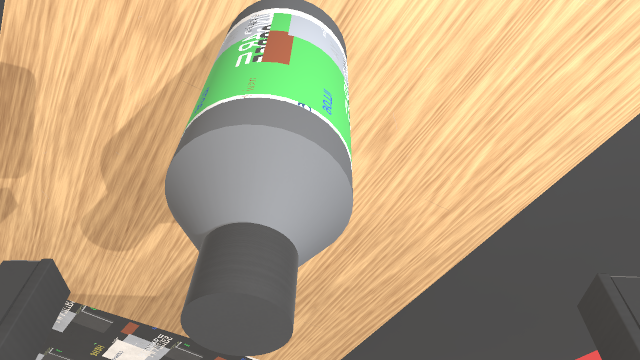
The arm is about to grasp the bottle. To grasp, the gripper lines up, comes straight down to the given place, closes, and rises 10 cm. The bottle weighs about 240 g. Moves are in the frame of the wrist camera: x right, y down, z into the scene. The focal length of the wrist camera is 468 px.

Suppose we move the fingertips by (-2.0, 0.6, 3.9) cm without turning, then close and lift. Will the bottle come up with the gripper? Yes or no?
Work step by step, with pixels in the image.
Open fingertips: (66, 269) and (437, 279)
Their height above the table: 13.1 cm
Way in: clear.
The fingers overlap it by 2.0 cm from their tips.
Width at the pads: 2.7 cm
Once gripped, the pads press on it head-on.
Weight: about 240 g
Center of mass: (273, 128), 0.5 cm horizontally from the middle of where it's gripped
The pads can hold that.
Answer: Yes
